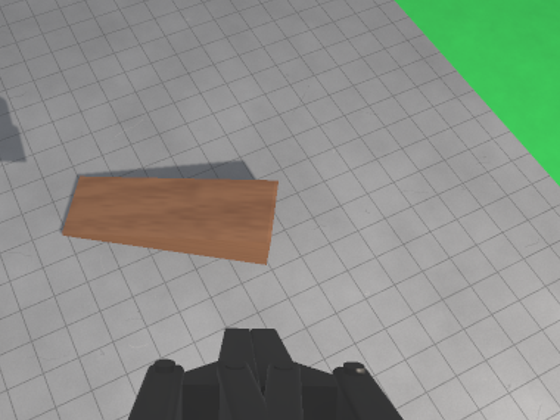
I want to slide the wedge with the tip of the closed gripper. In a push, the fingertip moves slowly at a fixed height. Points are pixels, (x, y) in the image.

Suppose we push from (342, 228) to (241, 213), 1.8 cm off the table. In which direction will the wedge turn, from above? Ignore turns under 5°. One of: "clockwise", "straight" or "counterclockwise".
straight
